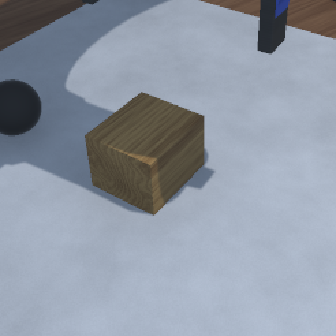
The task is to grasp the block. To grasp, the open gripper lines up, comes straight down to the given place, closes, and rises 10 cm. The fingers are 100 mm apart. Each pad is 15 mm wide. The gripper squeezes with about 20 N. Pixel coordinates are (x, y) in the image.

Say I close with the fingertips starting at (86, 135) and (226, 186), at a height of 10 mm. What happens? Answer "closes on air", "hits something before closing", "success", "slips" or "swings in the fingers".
success
